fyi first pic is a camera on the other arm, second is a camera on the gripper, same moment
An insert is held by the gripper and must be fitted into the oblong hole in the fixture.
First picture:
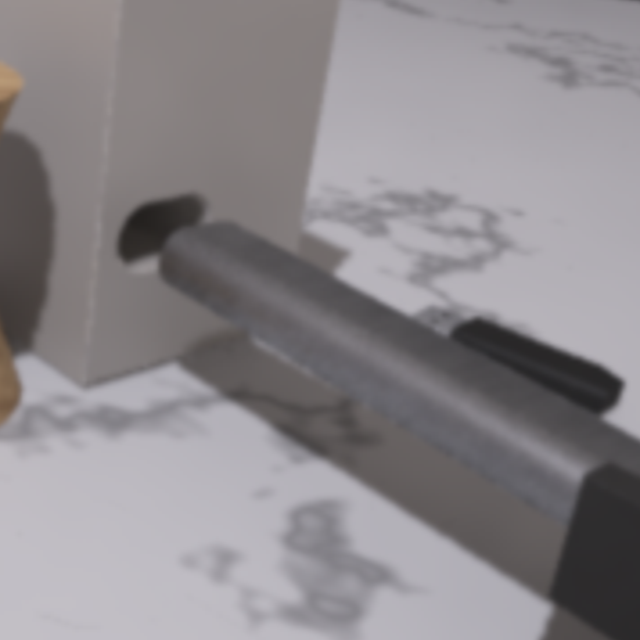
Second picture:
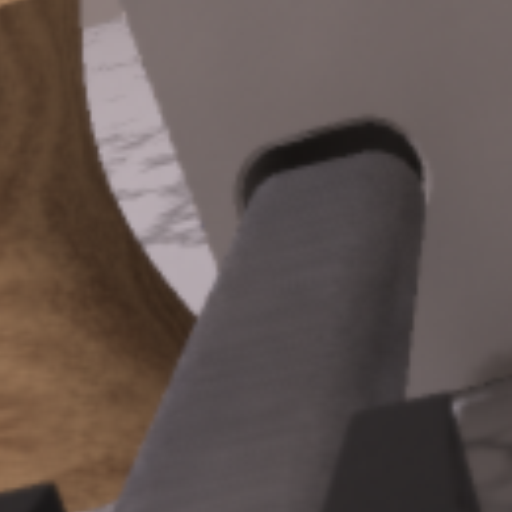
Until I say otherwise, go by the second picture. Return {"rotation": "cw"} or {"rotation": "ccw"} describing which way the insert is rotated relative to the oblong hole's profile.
{"rotation": "cw"}
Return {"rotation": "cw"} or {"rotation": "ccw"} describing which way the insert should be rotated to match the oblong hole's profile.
{"rotation": "ccw"}
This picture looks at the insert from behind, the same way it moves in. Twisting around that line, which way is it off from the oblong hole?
Clockwise.
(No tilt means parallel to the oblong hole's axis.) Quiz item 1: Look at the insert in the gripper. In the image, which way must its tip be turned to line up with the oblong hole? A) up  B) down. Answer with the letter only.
B
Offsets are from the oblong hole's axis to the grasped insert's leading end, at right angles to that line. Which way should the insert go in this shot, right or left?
It should go left.
